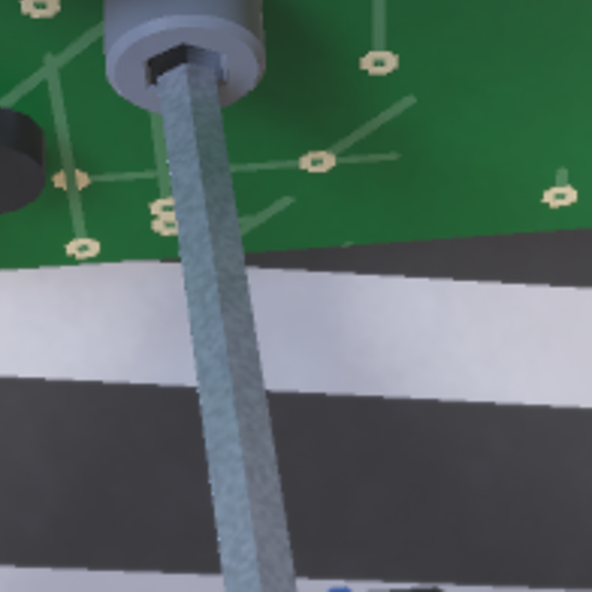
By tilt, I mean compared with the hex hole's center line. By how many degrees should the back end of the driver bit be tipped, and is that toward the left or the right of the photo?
4°, toward the left.
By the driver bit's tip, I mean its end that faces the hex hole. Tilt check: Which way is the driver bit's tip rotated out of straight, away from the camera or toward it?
The tip is rotated 4° away from the camera.
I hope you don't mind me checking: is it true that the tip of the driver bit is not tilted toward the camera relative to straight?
Yes
